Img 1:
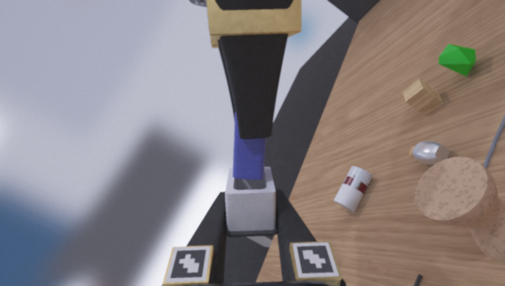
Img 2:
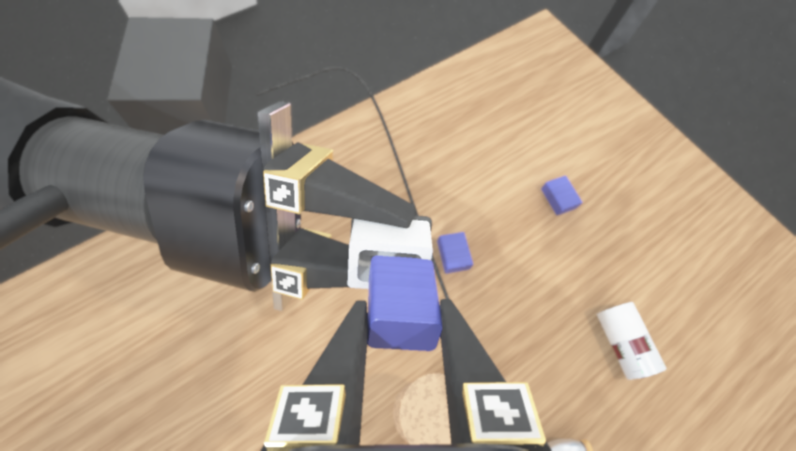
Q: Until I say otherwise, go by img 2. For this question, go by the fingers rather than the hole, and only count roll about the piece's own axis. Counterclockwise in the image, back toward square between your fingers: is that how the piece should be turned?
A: Yes
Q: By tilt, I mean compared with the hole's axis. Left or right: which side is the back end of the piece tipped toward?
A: Right
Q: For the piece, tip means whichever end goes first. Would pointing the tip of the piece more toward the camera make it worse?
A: Yes
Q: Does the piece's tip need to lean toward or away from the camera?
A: It needs to lean away from the camera.
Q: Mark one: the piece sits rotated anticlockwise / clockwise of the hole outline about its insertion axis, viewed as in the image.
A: clockwise
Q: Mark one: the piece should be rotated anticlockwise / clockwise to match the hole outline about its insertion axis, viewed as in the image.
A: anticlockwise
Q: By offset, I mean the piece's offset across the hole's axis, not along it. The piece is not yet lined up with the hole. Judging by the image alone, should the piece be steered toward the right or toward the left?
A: Toward the left
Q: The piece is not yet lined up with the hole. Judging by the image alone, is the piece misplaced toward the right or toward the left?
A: Toward the right
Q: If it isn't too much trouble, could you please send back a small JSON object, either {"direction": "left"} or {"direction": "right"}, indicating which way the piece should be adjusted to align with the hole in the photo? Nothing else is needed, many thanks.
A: {"direction": "left"}
